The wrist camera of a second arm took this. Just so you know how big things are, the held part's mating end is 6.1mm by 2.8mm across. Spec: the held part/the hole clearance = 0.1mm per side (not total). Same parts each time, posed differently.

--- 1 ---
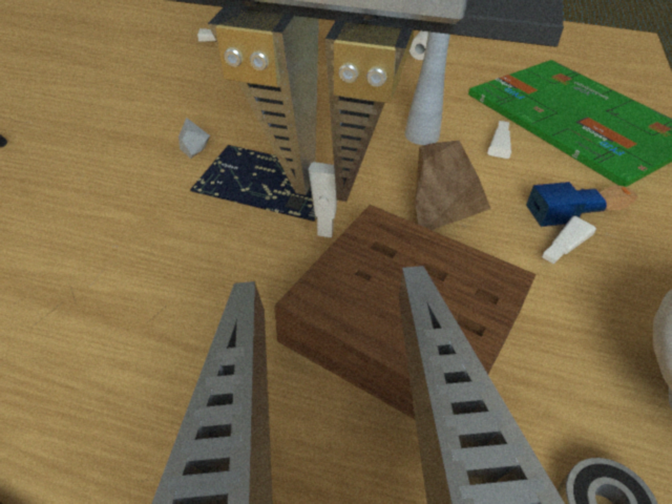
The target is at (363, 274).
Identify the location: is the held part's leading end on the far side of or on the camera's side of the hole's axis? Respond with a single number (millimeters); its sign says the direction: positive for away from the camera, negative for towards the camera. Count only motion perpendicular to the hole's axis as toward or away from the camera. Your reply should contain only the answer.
20

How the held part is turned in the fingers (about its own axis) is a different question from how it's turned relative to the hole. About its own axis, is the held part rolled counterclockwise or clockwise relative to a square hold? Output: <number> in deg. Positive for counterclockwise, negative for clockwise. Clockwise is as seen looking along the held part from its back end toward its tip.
3

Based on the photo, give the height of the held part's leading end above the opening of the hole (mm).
2 mm

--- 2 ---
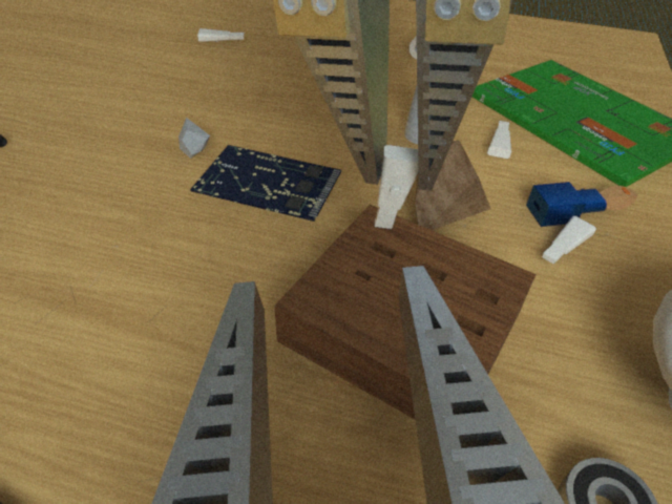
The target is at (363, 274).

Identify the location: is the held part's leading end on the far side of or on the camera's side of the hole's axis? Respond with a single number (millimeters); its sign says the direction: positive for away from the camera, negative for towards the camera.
-2

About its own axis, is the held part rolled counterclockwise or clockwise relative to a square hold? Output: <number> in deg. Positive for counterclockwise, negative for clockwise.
13

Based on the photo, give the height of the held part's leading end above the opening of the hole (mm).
29 mm

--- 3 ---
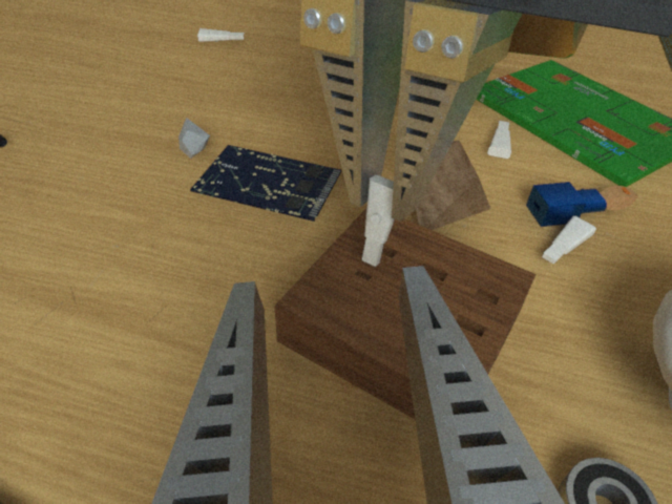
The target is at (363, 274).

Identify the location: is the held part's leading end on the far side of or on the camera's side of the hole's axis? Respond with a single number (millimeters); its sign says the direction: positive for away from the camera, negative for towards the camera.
-2

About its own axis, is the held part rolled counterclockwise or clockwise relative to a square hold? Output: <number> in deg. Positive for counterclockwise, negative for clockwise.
-1

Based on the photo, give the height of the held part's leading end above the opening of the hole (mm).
10 mm

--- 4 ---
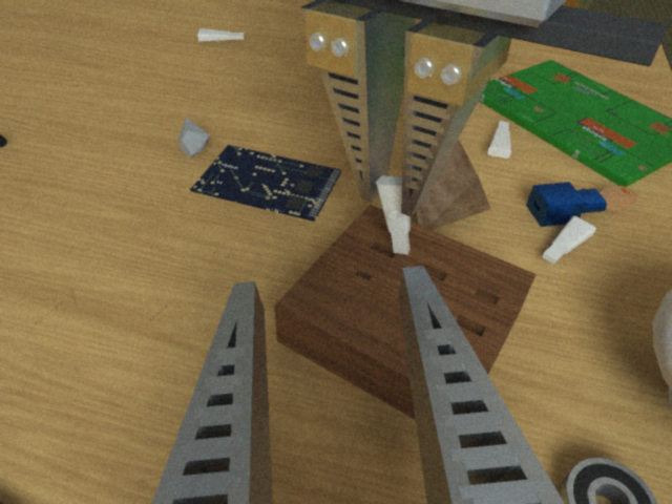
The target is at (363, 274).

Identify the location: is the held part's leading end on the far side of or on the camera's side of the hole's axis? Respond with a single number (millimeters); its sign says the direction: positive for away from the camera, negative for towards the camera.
14

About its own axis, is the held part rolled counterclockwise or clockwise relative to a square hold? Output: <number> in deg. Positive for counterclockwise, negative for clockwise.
8

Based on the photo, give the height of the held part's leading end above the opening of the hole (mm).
2 mm

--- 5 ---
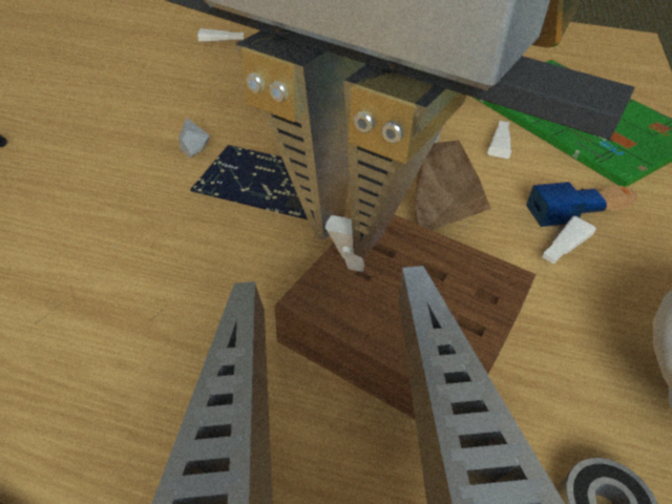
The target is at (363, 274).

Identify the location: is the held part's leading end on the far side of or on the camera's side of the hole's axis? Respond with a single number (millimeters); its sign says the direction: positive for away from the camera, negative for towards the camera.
3

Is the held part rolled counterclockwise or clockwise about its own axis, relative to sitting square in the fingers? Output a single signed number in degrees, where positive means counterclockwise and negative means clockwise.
14

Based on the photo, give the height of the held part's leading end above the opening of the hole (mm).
1 mm

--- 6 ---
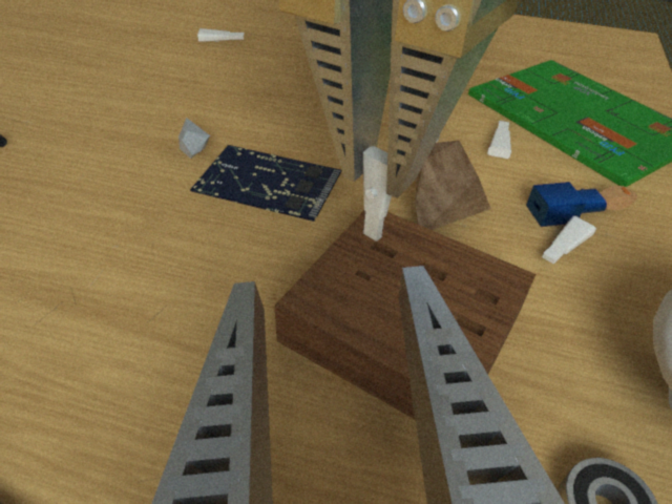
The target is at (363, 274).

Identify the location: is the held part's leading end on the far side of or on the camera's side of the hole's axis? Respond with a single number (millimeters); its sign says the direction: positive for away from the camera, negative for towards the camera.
-2

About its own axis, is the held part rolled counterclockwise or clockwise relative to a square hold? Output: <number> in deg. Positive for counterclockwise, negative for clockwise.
-11

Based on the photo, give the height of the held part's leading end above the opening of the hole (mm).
23 mm

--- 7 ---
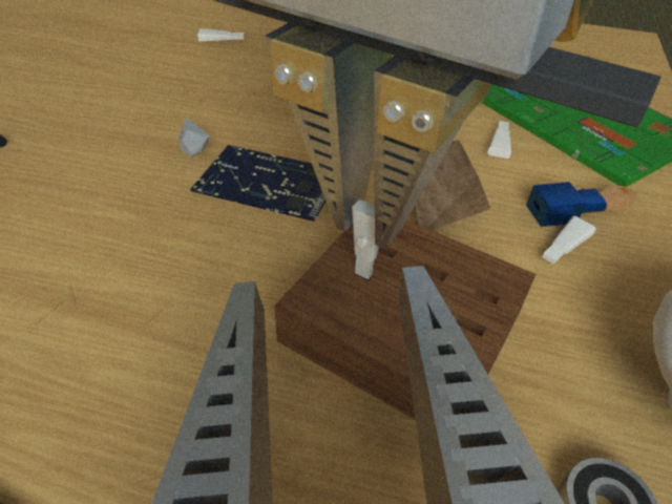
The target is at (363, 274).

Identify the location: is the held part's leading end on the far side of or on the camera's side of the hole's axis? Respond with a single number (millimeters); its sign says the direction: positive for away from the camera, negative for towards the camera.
0

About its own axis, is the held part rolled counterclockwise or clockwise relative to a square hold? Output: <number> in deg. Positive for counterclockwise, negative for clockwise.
0

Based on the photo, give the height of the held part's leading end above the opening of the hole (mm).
0 mm

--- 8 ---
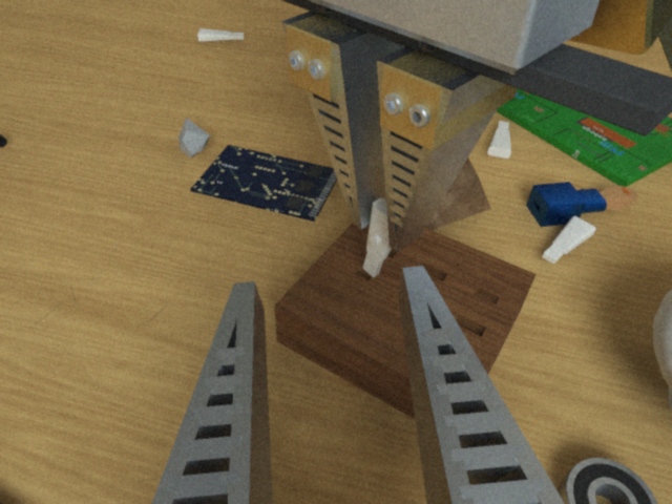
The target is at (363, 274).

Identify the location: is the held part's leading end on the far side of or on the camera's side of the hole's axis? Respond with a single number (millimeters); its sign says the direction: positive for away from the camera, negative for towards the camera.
-2

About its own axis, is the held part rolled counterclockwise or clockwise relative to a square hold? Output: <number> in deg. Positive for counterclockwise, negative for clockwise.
0

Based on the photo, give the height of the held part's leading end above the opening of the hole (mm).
4 mm
